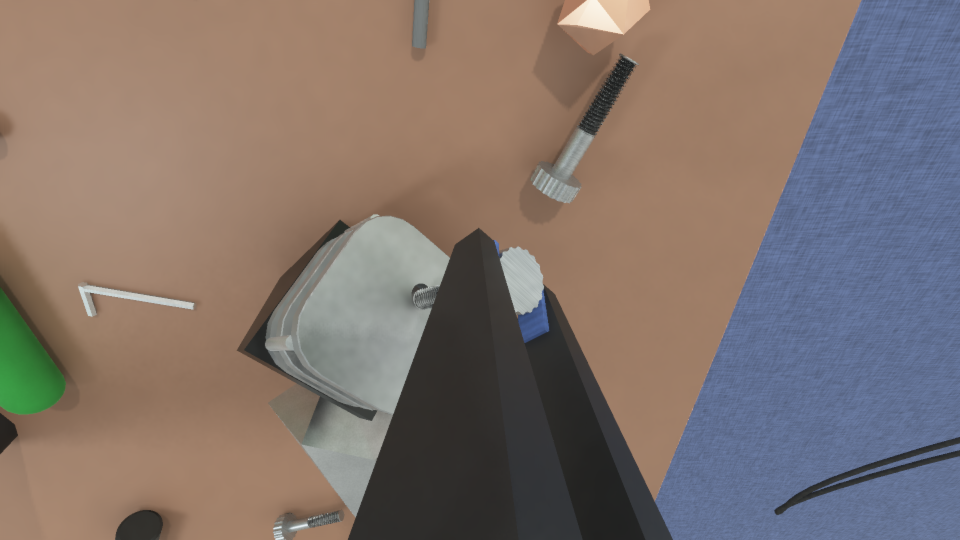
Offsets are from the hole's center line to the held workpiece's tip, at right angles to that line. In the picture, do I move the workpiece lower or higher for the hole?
Move it higher in the picture.
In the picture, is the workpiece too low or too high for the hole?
It's too low in the picture.
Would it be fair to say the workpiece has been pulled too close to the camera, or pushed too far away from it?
pulled
